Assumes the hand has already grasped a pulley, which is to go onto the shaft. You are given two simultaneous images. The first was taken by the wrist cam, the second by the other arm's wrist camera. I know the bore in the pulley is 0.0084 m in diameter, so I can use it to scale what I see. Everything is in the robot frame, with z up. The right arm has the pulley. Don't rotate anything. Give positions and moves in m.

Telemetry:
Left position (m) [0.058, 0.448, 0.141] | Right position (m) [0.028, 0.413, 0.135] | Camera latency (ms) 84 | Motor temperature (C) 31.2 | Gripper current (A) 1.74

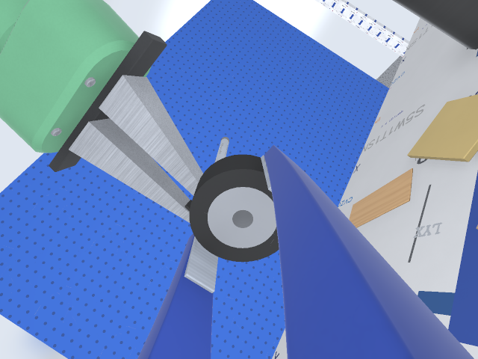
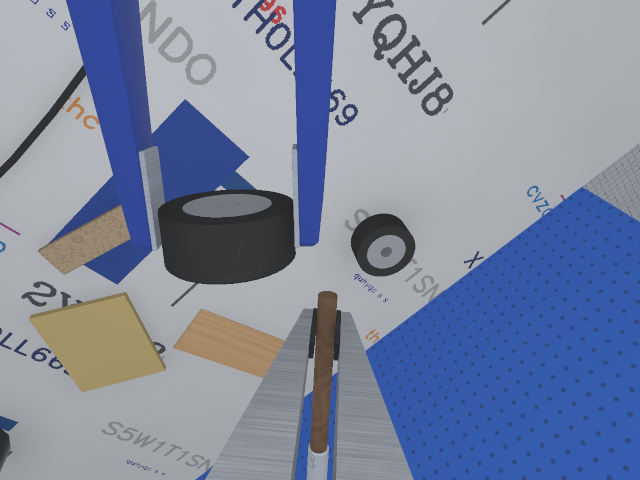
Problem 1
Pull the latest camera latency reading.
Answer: 84 ms
